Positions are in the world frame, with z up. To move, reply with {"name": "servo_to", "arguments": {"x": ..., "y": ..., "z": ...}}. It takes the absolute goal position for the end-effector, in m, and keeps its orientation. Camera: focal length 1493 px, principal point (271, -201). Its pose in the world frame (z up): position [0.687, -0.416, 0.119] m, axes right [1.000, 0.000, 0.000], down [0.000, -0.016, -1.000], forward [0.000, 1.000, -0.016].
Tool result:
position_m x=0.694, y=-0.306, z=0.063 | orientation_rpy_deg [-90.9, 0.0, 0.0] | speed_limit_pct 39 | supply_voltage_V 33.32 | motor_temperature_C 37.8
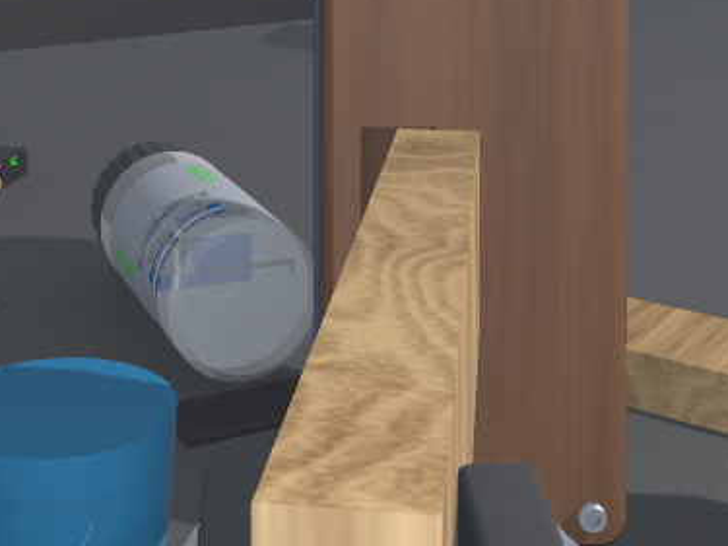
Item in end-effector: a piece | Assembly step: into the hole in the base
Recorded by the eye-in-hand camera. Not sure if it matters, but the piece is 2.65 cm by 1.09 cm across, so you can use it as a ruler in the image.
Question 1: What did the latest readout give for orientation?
[-90.9, 0.0, 0.0]

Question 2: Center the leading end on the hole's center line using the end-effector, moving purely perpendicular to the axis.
{"name": "servo_to", "arguments": {"x": 0.691, "y": -0.306, "z": 0.057}}

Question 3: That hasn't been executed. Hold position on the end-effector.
{"name": "servo_to", "arguments": {"x": 0.694, "y": -0.306, "z": 0.063}}
